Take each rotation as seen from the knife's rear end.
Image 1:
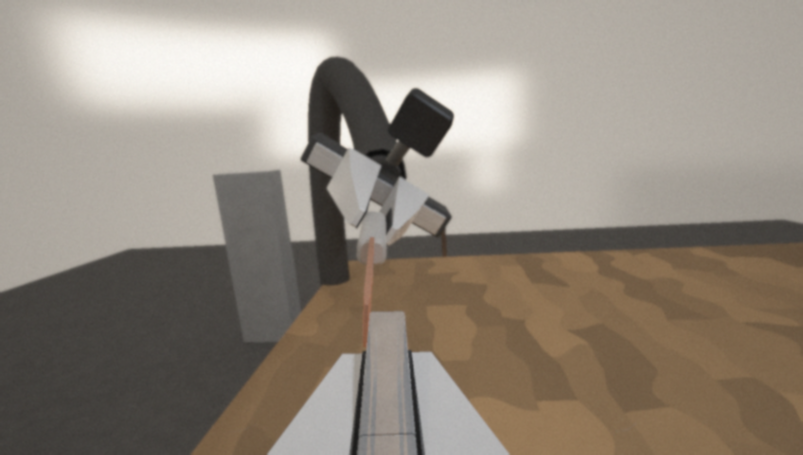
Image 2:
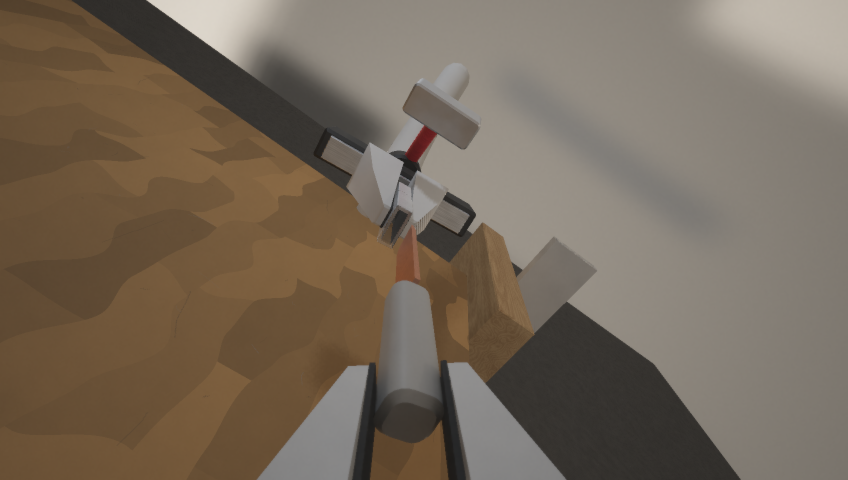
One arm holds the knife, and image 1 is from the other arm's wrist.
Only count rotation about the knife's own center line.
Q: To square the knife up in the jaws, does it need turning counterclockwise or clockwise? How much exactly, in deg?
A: counterclockwise, 27.3°
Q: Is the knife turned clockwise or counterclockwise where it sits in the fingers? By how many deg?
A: clockwise, 27.3°
